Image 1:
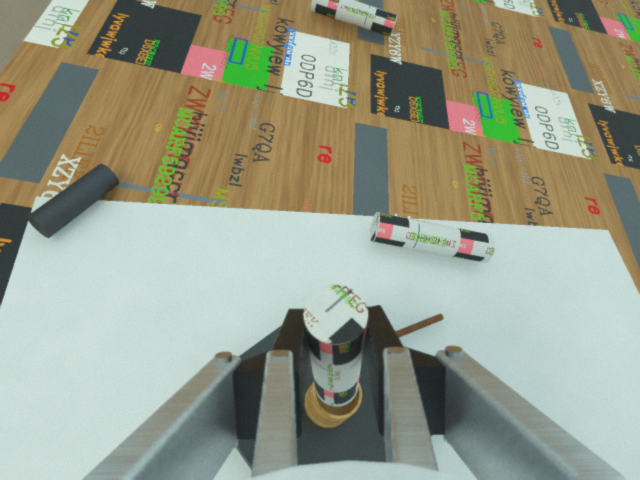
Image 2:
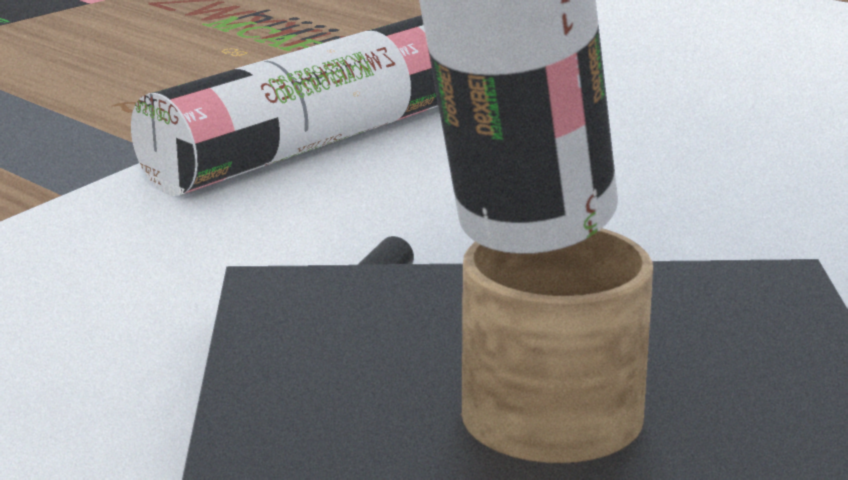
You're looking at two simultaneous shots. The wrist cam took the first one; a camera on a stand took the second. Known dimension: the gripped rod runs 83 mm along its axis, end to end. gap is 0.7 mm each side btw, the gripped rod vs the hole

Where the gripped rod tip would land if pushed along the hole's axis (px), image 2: (536, 261)
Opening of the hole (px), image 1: (337, 392)
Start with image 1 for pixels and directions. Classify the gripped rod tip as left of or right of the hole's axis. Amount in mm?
2.5 mm left
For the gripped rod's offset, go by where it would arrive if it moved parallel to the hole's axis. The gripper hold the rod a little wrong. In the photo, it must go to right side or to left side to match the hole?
Right side
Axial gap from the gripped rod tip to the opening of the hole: 7.8 mm
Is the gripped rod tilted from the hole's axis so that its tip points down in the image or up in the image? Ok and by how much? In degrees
0.5° down
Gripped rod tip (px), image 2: (537, 205)
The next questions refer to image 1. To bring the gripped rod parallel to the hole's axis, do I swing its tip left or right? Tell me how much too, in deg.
13.6° left
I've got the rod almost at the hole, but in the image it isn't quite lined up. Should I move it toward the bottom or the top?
bottom
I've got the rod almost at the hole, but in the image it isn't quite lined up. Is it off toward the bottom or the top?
top
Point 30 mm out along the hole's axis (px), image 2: (565, 36)
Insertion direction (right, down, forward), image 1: [-0.20, 0.53, 0.83]
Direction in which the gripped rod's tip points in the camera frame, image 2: [0.16, 0.81, 0.56]
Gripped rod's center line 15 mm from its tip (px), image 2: (523, 104)
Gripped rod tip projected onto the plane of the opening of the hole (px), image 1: (332, 388)
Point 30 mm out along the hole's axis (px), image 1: (354, 375)
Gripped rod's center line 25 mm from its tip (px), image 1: (336, 368)
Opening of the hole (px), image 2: (557, 258)
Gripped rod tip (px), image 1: (336, 384)
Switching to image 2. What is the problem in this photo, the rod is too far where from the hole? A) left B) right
A
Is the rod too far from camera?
No
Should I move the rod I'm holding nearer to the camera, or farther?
I should move it farther.
